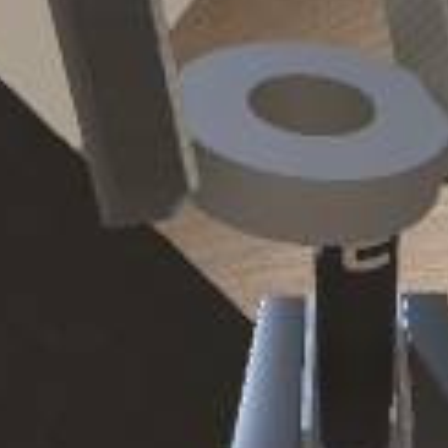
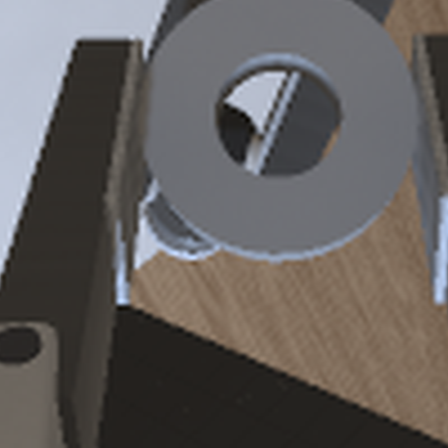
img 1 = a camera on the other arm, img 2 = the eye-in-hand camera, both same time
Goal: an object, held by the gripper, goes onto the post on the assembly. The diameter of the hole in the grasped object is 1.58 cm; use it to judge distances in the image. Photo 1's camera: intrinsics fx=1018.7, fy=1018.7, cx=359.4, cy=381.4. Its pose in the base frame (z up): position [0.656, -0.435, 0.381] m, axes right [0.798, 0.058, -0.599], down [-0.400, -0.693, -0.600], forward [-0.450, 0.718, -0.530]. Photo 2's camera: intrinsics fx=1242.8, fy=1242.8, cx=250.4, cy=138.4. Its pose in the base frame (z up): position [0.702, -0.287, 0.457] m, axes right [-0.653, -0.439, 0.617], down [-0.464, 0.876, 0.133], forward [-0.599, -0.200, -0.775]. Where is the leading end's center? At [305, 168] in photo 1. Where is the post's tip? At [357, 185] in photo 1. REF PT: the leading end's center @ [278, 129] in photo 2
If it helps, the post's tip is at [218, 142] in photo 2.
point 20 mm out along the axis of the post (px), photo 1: [358, 43]
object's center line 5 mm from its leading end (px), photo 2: [278, 121]
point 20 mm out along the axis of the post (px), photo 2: [229, 113]
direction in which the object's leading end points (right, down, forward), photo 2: [0.02, 0.19, 0.98]
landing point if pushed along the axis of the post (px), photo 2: [274, 136]
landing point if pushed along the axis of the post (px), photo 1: [306, 201]

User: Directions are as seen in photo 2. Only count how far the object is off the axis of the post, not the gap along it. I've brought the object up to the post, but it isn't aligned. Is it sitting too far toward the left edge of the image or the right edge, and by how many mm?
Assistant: The right edge, 7.6 mm

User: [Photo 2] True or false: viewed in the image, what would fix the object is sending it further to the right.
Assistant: False

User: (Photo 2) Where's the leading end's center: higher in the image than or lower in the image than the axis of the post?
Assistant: higher

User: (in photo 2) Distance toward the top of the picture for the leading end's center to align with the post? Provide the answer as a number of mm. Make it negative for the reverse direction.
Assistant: -1.0

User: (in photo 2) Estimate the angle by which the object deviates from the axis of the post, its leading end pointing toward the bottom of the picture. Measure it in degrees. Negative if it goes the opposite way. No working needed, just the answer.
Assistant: 0.8
